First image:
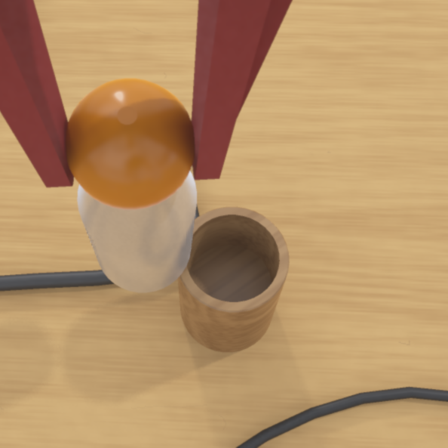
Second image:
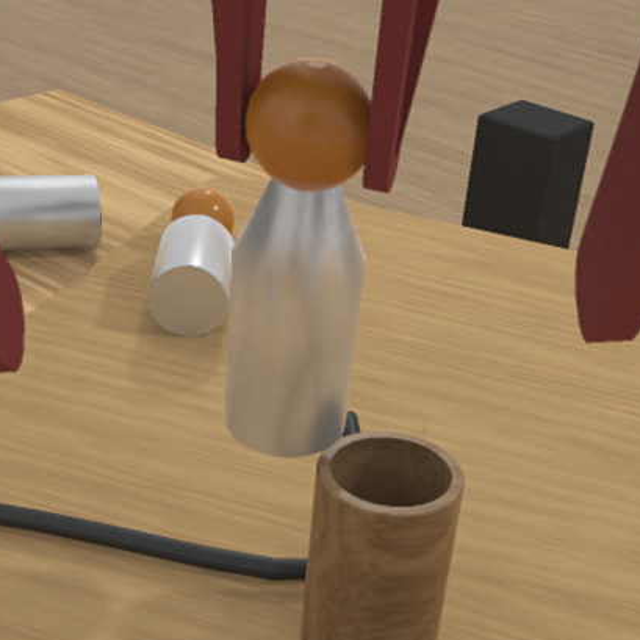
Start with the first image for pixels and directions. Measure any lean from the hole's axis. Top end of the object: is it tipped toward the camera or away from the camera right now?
toward

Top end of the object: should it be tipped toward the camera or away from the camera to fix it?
away

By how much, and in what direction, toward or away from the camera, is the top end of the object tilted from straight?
7° toward the camera

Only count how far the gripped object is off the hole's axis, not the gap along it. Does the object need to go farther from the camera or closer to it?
Closer to the camera, by 2.0 mm.

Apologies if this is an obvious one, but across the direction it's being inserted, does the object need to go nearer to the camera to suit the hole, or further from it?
nearer

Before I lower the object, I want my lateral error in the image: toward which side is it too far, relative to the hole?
The left.

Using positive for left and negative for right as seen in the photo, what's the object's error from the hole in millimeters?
+26.0 mm

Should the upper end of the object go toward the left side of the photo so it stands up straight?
Yes
